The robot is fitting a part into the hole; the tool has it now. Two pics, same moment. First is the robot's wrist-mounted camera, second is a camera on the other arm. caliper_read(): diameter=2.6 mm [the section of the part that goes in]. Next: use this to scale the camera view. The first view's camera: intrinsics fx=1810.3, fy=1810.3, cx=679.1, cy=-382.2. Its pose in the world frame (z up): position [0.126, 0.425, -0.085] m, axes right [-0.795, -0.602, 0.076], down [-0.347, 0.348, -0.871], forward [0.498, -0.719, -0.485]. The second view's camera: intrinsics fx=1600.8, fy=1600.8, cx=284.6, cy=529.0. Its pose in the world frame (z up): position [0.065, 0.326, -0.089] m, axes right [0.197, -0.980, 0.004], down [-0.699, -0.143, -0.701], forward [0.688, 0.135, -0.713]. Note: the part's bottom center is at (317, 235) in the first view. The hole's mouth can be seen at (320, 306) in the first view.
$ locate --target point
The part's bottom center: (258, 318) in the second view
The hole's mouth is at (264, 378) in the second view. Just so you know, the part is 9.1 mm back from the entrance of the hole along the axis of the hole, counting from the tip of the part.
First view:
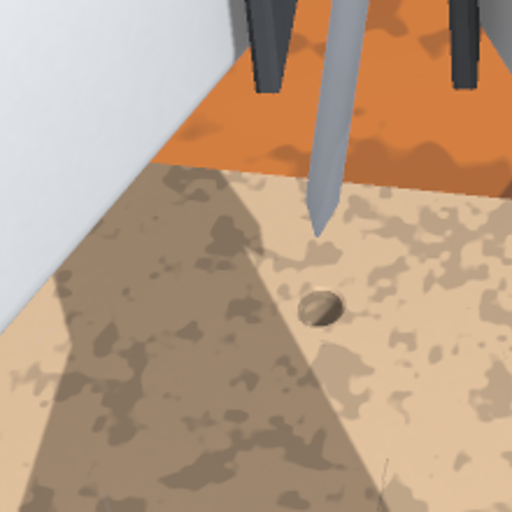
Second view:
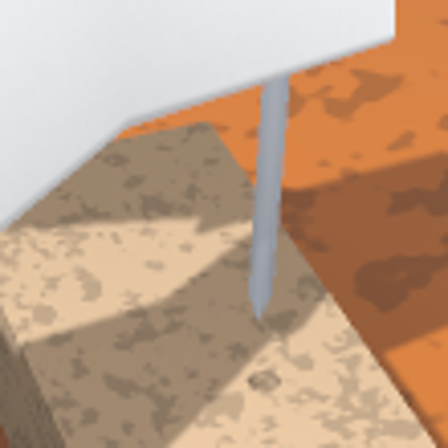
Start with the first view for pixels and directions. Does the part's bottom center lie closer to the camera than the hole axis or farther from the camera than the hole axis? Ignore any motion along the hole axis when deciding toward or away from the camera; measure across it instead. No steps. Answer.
Closer
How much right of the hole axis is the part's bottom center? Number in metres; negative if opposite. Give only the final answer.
0.0000
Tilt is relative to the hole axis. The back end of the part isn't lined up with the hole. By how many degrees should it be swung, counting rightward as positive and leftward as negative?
-6.8°
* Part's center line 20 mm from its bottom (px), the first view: (344, 44)
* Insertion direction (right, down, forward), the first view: [-0.08, 0.87, 0.49]
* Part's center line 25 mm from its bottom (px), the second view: (272, 135)
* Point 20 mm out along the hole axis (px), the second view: (263, 234)
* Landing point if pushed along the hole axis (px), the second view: (259, 381)
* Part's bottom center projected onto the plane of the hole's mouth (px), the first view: (319, 314)
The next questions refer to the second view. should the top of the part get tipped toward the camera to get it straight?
no
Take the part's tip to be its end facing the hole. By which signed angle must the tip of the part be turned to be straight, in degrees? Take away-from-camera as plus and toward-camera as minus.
-5.8°
